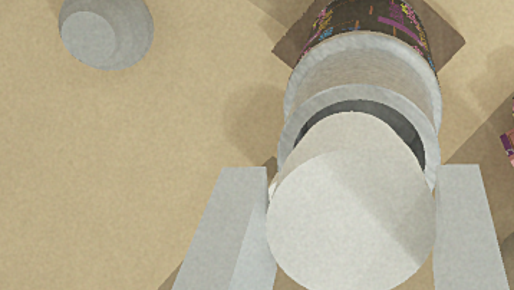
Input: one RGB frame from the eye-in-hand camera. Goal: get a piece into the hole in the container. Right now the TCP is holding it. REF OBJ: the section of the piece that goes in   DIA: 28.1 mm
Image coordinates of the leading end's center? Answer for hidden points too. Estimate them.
(350, 160)
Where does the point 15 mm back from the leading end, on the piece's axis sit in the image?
(352, 195)
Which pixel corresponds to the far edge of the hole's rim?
(353, 219)
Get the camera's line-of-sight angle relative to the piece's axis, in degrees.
26
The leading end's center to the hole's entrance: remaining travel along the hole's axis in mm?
1.8 mm
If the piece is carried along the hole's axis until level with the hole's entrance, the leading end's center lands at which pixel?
(351, 157)
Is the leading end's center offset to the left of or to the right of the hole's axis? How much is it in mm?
1.8 mm left
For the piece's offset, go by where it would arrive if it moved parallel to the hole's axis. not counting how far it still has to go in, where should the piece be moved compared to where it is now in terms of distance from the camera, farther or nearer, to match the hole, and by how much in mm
farther, 0.9 mm
